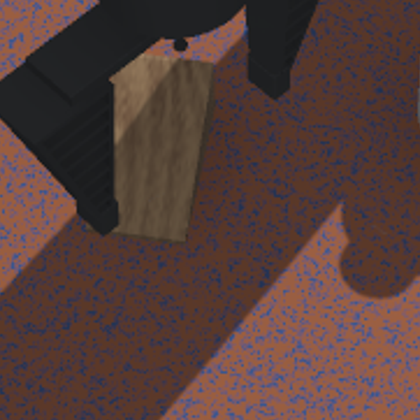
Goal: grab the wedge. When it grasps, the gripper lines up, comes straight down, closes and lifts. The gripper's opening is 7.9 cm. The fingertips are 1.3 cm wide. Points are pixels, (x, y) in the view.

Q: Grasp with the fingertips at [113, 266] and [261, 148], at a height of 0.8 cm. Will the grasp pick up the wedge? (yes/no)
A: no
